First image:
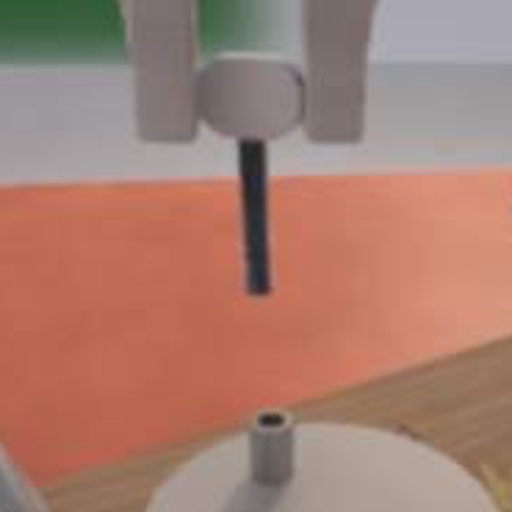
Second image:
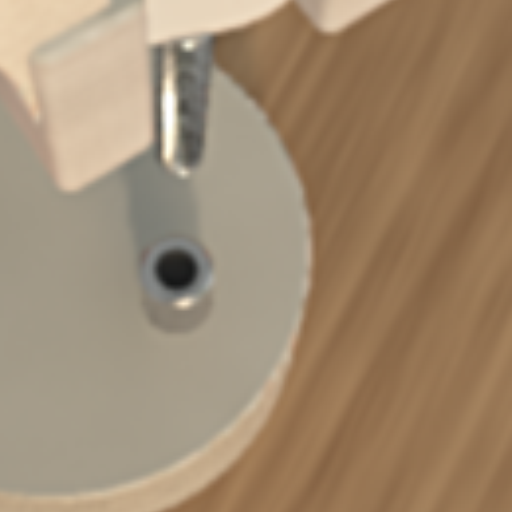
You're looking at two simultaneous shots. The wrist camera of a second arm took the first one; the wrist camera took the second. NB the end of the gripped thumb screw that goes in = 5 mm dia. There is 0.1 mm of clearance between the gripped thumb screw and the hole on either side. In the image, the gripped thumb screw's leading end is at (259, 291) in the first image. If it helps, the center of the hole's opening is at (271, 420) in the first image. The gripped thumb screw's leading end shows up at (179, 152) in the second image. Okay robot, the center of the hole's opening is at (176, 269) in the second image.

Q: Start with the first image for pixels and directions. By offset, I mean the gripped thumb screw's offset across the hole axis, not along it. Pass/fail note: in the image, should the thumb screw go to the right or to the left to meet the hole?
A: To the right
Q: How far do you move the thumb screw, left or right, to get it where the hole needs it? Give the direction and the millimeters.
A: 2 mm right
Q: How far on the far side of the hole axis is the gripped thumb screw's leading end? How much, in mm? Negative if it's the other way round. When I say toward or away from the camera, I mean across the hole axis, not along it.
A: -2
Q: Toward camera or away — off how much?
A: 2 mm toward the camera.
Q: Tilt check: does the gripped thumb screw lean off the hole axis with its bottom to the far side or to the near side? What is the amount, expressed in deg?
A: 0°
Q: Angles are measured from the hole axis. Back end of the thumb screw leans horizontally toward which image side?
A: Left
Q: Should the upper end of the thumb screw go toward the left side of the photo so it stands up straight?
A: No
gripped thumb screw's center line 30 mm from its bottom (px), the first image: (250, 114)
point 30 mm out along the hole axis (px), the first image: (270, 273)
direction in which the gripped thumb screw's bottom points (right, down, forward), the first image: [0.01, 0.88, 0.48]
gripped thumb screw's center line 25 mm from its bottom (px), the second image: (185, 30)
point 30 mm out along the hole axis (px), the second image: (173, 172)
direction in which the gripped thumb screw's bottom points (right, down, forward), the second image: [-0.03, 0.52, 0.85]
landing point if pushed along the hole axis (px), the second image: (180, 245)
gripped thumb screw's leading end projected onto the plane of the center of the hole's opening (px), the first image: (260, 427)
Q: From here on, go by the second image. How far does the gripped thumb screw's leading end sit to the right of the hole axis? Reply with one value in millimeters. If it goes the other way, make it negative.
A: 1
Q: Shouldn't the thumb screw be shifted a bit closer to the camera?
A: Yes
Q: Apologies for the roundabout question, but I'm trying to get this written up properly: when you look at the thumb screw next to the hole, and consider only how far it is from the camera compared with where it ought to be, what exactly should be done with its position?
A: Move it closer to the camera
